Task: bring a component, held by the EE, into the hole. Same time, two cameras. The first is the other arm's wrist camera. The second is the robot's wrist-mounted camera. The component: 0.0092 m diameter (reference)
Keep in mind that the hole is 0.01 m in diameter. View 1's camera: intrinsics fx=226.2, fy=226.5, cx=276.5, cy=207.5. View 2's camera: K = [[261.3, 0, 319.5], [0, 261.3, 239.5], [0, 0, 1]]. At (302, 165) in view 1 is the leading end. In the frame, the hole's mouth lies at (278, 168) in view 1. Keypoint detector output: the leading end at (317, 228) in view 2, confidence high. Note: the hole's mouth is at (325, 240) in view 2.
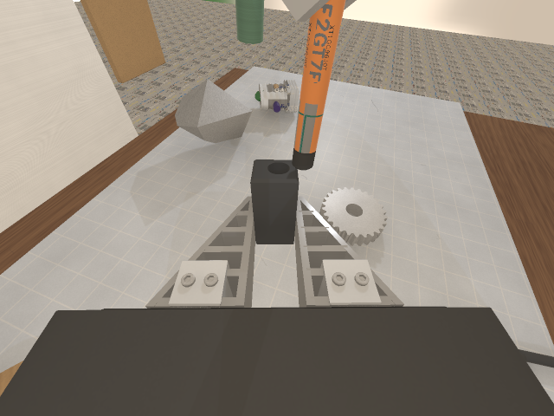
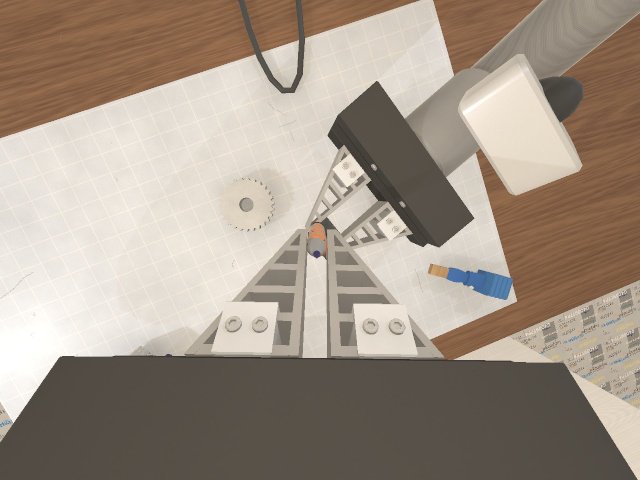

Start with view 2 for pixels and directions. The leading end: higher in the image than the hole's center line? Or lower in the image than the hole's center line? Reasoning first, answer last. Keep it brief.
Leading end at (317, 228), hole at (325, 240)
Gap along the axis ≈ 2.0 mm
Pushed straight in, it lands at (317, 227)
Its miss has a component of 12.3 px up in the image
Scale that way ≈ 1.43 px/mm
Offset = 12.3 / 1.43 = 8.6 mm
=> higher
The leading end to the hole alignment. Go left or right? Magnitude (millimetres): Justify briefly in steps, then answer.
Leading end at (317, 228), hole at (325, 240)
Gap along the axis ≈ 2.0 mm
Pushed straight in, it lands at (317, 227)
Its miss has a component of 8.1 px left
Scale that way ≈ 1.45 px/mm
Offset = 8.1 / 1.45 = 5.6 mm
=> right, 5.6 mm
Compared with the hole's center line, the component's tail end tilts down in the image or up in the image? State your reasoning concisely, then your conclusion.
Leading end at (317, 228)
50 mm back along its center line: (317, 240)
If it were straight, that would be at (319, 246)
The difference has a component of 5.4 px up in the image
At about 1.99 px/mm, that's 5.4 / 1.99 = 2.7 mm
Its tail end leans asin(2.7 / 50) = 3° that way, so its leading end points down in the image
=> up
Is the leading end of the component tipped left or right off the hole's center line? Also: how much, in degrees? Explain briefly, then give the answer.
Leading end at (317, 228)
50 mm back along its center line: (317, 240)
If it were straight, that would be at (319, 246)
The difference has a component of 2.5 px left
At about 2.05 px/mm, that's 2.5 / 2.05 = 1.2 mm
Its tail end leans asin(1.2 / 50) = 1° that way, so its leading end points right
=> right, 1°
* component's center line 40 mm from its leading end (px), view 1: (319, 56)
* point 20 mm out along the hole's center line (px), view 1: (279, 123)
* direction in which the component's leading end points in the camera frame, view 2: [-0.01, -0.16, 0.99]
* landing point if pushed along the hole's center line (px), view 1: (301, 169)
